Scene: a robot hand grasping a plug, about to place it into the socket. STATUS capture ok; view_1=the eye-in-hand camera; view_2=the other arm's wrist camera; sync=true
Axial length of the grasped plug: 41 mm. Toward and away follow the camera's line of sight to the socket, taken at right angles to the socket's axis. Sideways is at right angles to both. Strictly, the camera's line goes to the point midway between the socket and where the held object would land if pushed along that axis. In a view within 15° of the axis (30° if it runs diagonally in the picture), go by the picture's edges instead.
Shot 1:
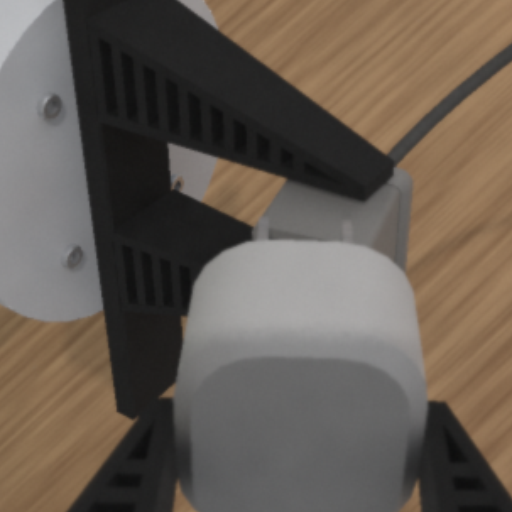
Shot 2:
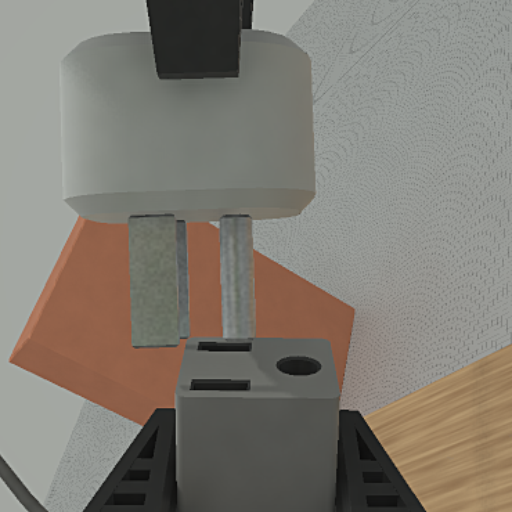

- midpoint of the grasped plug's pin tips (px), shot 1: (303, 261)
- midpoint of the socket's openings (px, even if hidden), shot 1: (308, 290)
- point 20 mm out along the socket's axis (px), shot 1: (264, 370)
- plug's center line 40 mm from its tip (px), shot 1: (299, 446)
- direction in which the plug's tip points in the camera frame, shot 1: [-0.03, -0.50, 0.86]
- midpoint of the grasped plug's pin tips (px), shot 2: (198, 342)
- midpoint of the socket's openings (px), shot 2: (258, 365)
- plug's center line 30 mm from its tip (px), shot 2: (192, 133)
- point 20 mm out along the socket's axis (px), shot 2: (260, 232)
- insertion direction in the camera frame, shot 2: [-0.02, 0.96, 0.30]
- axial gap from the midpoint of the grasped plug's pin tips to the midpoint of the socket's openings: 3.5 mm
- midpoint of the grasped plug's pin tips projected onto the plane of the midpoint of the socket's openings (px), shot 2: (198, 363)
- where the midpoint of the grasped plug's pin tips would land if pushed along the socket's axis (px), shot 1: (310, 249)
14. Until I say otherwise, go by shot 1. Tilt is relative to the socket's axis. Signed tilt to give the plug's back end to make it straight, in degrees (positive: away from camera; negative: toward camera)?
+10°
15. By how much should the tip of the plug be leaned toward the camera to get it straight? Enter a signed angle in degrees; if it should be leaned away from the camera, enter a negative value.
10°
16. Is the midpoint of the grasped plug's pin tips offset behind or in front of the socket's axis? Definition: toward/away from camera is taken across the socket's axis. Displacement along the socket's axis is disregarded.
in front
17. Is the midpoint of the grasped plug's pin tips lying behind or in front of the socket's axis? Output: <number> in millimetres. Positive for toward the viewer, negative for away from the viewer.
8.0
